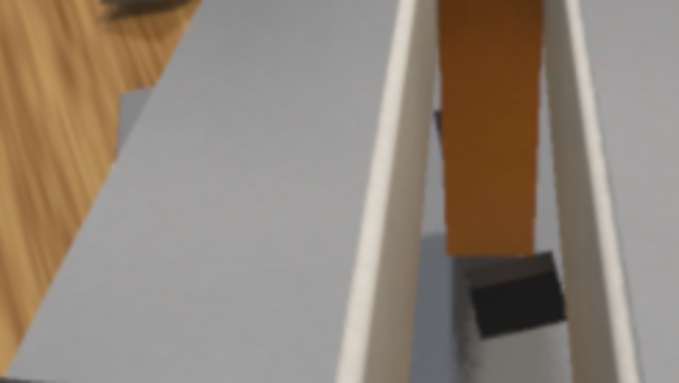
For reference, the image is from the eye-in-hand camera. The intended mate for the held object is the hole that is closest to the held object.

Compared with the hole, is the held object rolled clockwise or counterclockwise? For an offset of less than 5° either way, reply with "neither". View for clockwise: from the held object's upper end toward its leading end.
Clockwise
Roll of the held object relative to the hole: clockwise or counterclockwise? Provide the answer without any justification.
Clockwise
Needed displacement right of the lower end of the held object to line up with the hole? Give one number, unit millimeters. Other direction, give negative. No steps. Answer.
0.9
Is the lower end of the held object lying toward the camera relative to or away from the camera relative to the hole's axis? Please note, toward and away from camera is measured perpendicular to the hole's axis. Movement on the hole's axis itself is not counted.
Away
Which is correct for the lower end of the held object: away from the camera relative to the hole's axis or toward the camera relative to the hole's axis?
Away
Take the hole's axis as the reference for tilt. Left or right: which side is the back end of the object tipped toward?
Right
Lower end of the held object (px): (490, 222)
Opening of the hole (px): (516, 295)
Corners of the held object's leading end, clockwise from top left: (448, 189), (532, 189), (534, 255), (446, 255)
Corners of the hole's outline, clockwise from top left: (464, 269), (552, 249), (571, 320), (479, 341)
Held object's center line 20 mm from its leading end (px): (490, 117)
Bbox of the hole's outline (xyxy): [464, 249, 571, 341]
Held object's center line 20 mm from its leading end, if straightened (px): (464, 120)
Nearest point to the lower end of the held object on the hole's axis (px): (507, 261)
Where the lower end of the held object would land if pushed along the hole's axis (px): (499, 256)
